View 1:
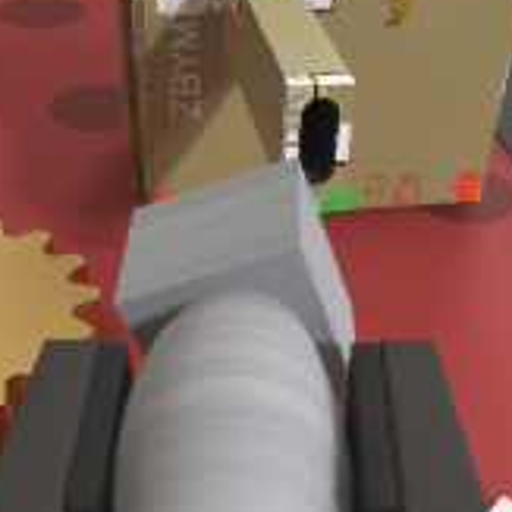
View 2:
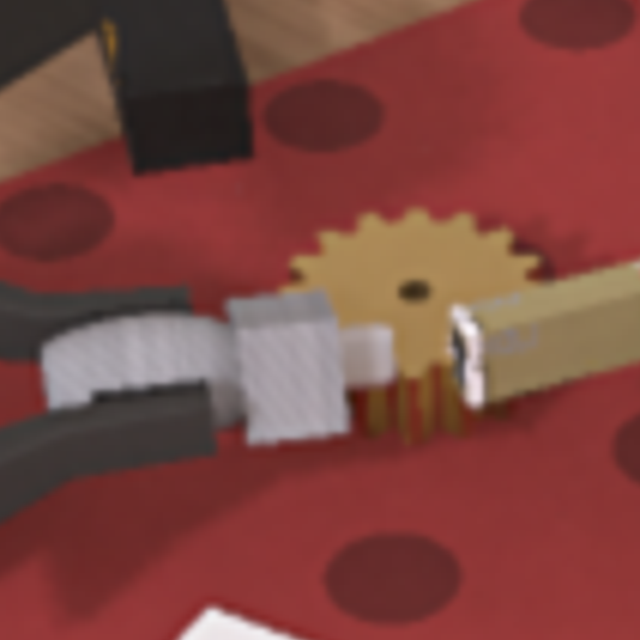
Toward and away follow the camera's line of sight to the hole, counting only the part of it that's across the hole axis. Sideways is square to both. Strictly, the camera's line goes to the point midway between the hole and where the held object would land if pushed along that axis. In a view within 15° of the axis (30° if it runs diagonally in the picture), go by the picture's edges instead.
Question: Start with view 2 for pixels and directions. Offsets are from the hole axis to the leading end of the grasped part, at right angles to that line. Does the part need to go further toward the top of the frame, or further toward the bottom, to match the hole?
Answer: Further toward the bottom
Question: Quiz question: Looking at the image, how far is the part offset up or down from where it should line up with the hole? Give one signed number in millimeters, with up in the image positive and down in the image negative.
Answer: +3 mm
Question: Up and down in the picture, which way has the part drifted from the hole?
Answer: Up
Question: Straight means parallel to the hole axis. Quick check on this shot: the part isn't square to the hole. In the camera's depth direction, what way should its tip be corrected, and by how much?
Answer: Away from the camera, 9°
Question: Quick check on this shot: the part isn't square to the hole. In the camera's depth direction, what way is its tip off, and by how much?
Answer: Toward the camera, 9°
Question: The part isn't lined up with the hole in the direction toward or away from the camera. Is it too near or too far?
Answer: Too far
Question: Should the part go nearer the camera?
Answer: Yes
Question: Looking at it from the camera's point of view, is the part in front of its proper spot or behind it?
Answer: behind
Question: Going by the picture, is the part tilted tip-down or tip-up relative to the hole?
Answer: tip-down
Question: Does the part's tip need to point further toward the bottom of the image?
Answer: No
